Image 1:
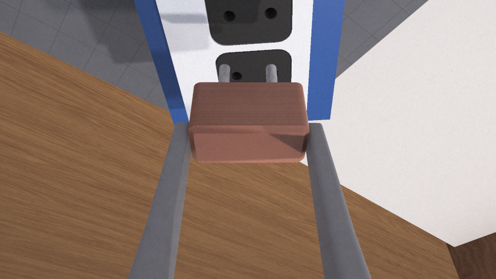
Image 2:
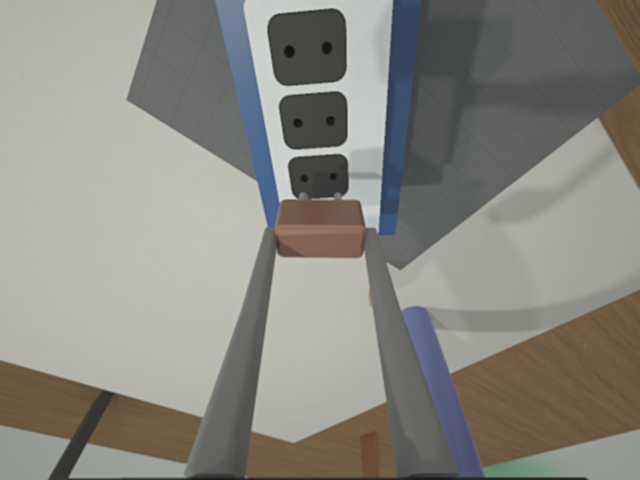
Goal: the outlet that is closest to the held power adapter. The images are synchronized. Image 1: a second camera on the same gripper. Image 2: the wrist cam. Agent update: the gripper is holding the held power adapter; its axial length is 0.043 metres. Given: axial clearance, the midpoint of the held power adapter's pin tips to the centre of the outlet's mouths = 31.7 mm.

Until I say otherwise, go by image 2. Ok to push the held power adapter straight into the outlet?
Not yet. Twist the held power adapter 5 deg counterclockwise, as seen from its back end. Shift the held power adapter 1.1 mm left and 4.9 mm farther from the camera. Then guide it straight in.
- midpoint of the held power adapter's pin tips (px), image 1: [247, 67]
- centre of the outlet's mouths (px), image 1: [249, 15]
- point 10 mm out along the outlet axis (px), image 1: [250, 27]
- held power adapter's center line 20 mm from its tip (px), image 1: [248, 100]
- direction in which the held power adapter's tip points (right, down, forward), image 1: [-0.01, -0.75, 0.66]
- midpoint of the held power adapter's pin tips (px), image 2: [320, 195]
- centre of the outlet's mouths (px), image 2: [319, 177]
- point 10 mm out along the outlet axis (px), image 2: [318, 185]
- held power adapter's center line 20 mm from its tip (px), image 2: [320, 215]
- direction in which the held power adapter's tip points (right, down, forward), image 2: [0.00, -0.62, 0.78]
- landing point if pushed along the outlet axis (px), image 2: [320, 170]
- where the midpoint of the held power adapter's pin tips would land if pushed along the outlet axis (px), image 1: [247, 24]
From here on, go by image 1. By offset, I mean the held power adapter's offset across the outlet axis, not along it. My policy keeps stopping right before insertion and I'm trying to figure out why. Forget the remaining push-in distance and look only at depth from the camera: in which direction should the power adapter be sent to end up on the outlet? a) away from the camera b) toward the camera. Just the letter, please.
b
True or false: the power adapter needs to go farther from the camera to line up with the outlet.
False
